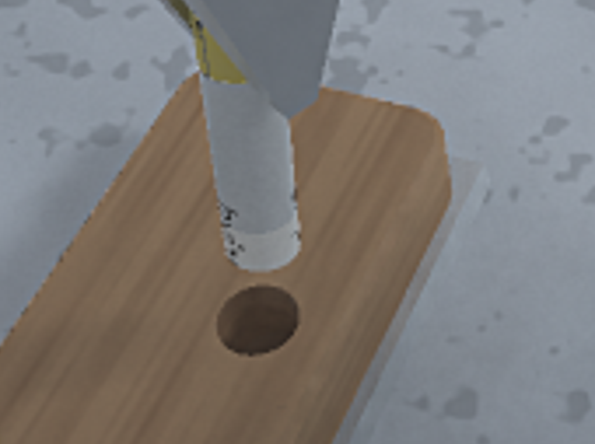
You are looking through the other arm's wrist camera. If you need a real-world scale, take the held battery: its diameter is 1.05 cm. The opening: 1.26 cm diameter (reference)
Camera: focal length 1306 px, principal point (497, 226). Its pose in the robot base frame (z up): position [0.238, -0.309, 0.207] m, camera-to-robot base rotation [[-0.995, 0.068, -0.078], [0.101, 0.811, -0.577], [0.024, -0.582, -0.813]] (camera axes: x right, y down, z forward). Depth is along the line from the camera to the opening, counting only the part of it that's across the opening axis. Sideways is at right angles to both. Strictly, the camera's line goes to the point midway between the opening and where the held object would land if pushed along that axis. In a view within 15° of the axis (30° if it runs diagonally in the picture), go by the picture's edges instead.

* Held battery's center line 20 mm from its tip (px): (249, 138)
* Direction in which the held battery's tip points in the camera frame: [-0.04, 0.72, 0.69]
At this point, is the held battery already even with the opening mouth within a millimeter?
No
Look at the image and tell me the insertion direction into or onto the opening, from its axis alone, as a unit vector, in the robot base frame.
[-0.08, 0.04, -1.00]
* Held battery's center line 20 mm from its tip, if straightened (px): (231, 155)
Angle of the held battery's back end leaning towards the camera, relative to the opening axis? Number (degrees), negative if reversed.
-6
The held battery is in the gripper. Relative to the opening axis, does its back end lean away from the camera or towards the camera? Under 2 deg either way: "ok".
Away
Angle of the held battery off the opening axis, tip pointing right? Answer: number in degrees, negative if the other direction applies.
-9
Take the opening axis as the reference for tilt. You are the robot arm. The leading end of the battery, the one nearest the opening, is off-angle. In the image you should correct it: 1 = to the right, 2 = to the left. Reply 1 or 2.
1
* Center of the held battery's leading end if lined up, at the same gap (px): (237, 266)
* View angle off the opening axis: 36 deg
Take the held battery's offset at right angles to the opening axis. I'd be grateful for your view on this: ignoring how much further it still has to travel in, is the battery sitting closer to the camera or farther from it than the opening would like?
farther
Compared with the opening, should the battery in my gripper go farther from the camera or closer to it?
It should go closer to the camera.
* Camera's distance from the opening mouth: 19.8 cm
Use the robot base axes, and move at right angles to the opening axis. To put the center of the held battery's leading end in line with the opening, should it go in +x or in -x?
+x
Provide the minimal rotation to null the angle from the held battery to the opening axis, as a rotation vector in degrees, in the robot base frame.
[-8, 7, 1]
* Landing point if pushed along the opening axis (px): (281, 301)
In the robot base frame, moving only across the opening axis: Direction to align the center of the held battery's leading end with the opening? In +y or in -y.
+y
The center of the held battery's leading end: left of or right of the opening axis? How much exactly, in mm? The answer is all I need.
4 mm right
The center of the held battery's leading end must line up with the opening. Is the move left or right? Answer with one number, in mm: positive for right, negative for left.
-4
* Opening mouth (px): (257, 319)
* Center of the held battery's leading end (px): (263, 246)
